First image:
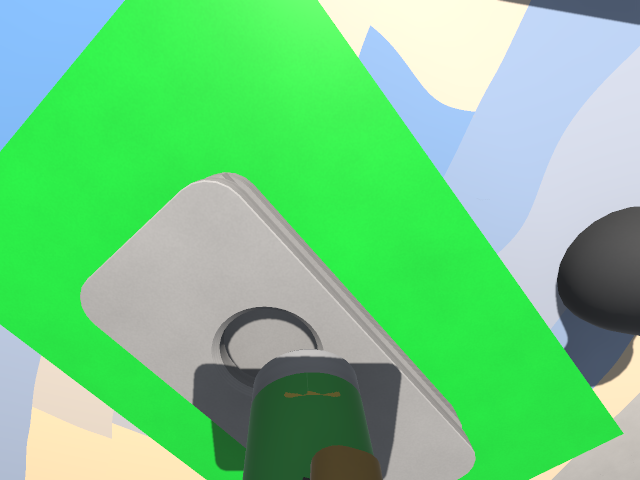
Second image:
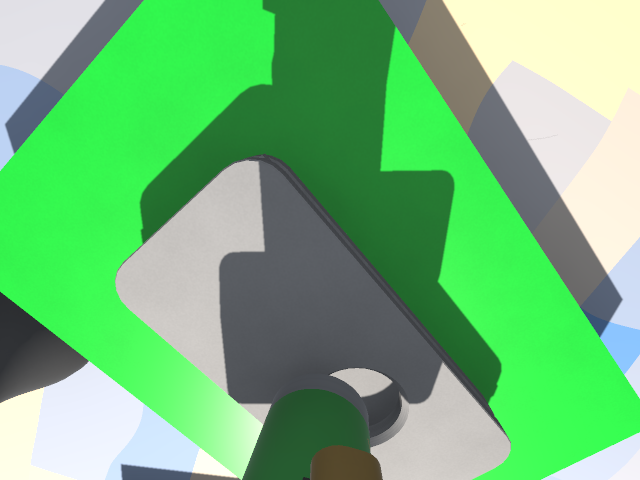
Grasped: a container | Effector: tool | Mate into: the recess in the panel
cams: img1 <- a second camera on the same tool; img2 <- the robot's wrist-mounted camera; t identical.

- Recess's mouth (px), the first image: (267, 356)
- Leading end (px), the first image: (305, 380)
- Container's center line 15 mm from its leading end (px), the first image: (308, 428)
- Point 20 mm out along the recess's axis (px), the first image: (255, 406)
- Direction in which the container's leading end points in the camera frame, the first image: [-0.08, -0.47, 0.88]
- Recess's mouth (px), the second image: (356, 410)
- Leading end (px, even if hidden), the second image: (319, 414)
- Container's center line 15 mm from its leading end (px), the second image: (313, 451)
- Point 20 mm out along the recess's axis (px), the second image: (362, 468)
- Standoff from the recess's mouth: 6 mm
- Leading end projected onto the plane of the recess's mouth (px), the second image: (319, 400)
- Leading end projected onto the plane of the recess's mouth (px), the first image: (306, 367)
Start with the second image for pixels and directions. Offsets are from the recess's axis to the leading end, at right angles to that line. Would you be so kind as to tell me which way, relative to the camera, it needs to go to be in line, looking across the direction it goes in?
Away from the camera
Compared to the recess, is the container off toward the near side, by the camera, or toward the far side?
Toward the near side, 5 mm.
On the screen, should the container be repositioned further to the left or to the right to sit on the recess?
It should be repositioned further to the right.
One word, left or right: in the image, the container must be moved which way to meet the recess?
right
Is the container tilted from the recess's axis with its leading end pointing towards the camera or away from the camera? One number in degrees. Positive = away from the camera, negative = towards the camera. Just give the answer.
+10
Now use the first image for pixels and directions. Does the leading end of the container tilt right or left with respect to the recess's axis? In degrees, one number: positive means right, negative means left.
-7
